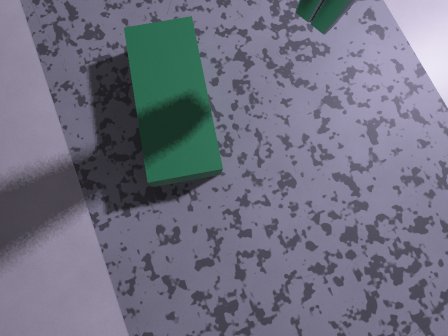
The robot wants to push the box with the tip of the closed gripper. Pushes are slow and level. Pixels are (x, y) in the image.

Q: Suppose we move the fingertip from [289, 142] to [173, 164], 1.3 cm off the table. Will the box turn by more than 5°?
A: Yes
